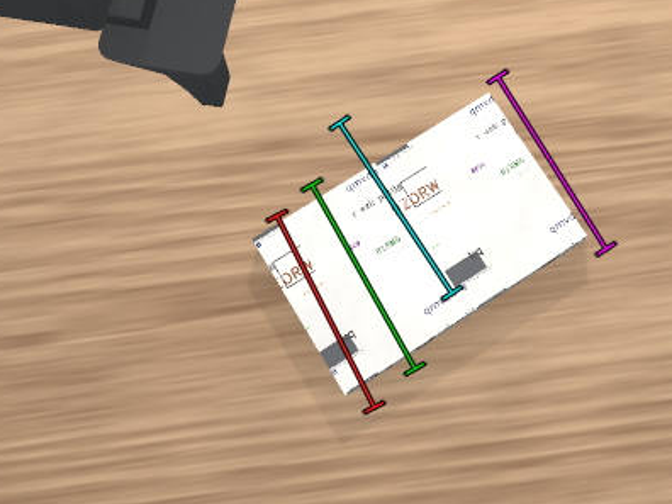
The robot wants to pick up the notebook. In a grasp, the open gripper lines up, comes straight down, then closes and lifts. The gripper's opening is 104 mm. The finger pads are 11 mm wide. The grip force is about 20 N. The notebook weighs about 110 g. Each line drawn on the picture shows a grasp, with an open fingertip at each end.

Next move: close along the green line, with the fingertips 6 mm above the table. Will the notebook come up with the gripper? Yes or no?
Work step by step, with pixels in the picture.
Open fingertips: (312, 184) and (414, 368)
Way in: clear.
The fingers overlap it by 5 mm from their tips.
Width at the pads: 87 mm
Once gripped, the pads press on it head-on.
Weight: about 110 g
Center of mass: (421, 239), 33 mm horizontally from the middle of where it's gripped
The pads can hold that.
Answer: Yes
